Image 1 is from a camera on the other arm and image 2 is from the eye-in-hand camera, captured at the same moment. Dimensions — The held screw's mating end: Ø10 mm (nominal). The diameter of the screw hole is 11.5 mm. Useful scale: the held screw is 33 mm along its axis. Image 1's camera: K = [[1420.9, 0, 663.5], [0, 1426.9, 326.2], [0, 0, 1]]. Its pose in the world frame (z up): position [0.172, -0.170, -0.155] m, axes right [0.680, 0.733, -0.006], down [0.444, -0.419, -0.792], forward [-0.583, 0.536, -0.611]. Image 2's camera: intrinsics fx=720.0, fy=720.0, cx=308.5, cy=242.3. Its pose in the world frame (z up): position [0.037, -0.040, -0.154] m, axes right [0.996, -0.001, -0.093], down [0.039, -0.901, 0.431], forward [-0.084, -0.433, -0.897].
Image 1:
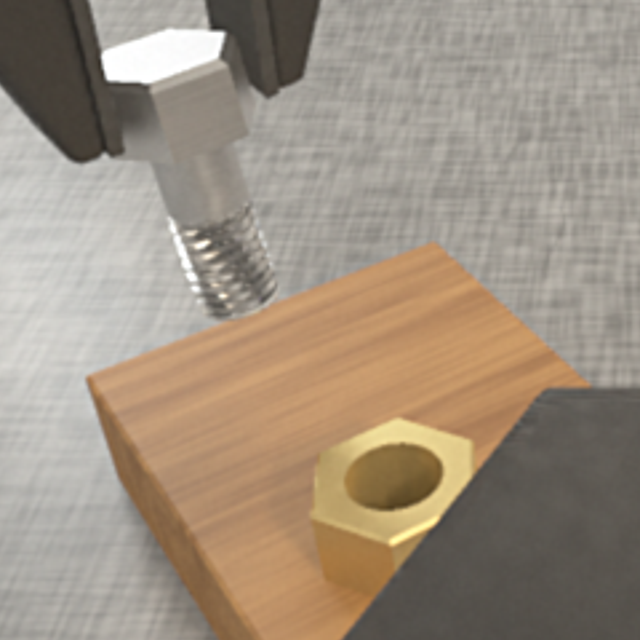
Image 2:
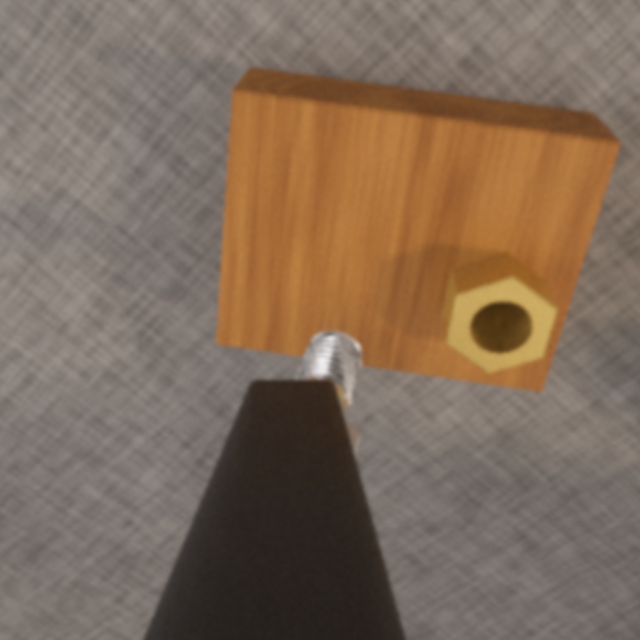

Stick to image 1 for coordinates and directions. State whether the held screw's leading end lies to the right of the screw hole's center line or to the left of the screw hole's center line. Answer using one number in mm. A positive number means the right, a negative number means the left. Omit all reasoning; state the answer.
-13.5
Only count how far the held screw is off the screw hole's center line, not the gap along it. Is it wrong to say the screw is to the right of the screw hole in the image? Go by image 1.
Yes
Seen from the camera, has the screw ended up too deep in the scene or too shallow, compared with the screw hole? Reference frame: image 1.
Too deep
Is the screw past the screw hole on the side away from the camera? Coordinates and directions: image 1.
Yes
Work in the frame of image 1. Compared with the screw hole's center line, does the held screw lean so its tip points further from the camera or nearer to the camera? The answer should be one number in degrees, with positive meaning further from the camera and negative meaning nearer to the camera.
-6
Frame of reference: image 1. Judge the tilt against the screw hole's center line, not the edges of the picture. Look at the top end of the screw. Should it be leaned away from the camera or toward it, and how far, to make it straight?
Toward the camera, 6 degrees
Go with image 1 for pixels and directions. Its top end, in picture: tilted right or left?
left
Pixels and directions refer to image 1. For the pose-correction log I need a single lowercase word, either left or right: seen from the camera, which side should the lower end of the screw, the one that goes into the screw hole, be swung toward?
left
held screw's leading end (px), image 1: (240, 301)
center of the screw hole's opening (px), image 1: (394, 475)
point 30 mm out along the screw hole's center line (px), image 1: (358, 264)
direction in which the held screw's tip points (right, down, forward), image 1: [0.11, 0.83, 0.54]
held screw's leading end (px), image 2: (335, 352)
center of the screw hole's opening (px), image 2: (501, 327)
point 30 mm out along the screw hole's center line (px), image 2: (531, 437)
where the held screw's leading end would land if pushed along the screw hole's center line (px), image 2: (338, 324)
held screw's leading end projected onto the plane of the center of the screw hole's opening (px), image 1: (254, 360)
